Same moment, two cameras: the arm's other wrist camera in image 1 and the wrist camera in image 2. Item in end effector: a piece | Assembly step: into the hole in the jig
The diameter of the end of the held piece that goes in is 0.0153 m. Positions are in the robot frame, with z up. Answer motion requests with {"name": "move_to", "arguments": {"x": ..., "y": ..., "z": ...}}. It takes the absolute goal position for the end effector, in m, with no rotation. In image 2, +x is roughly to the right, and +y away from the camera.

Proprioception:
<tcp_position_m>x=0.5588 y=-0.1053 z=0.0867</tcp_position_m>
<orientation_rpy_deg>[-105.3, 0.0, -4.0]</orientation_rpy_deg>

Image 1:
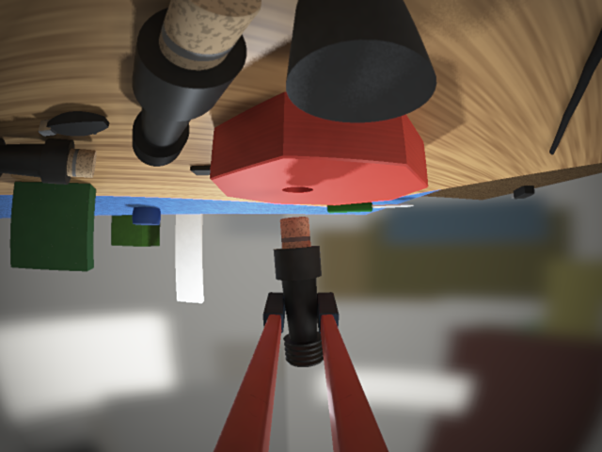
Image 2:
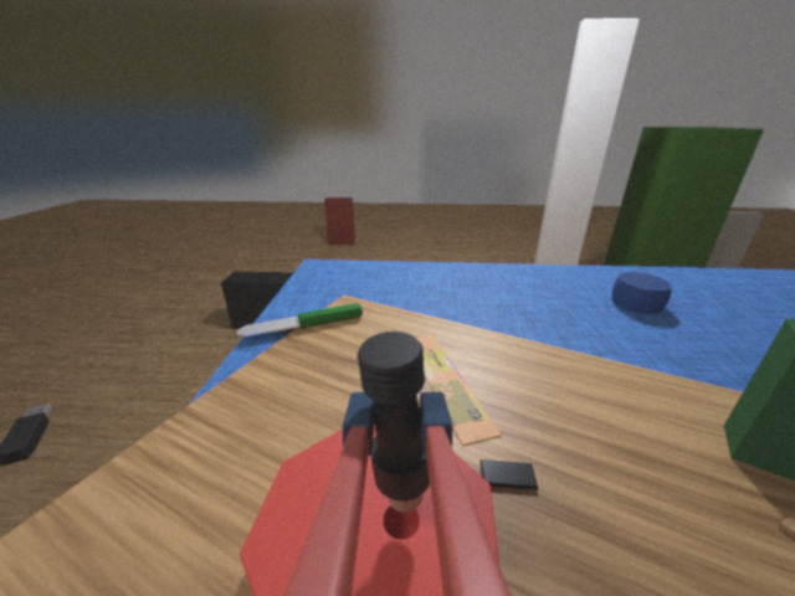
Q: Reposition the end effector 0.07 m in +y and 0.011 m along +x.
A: {"name": "move_to", "arguments": {"x": 0.5698, "y": -0.0353, "z": 0.0867}}
